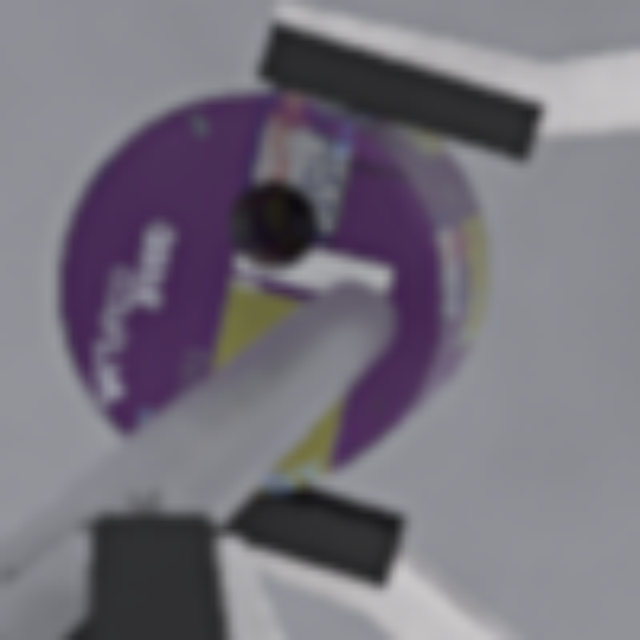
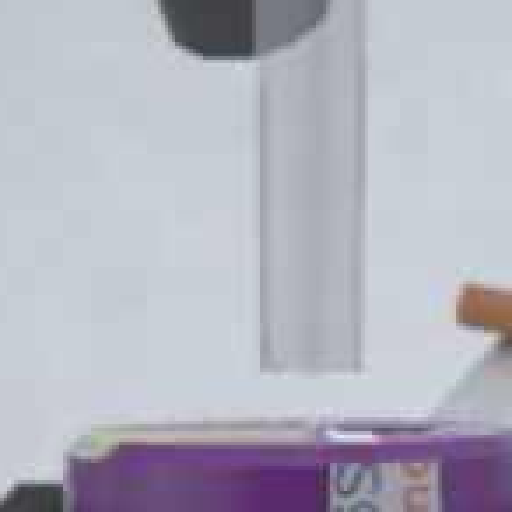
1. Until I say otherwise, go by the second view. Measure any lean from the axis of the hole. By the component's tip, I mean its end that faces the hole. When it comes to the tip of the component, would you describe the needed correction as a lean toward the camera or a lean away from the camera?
Toward

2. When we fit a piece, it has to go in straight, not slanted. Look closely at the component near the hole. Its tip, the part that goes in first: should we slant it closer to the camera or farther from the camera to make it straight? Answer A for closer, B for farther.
A

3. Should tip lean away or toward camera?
toward

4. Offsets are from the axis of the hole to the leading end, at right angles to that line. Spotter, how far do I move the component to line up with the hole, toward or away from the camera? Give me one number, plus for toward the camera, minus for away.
-11.8 mm

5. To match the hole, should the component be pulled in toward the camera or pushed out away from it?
Pushed out

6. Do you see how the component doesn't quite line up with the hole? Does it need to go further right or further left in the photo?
It needs to go further right.

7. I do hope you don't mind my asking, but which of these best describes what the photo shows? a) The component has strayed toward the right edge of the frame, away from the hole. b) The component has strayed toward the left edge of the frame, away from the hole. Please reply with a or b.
b
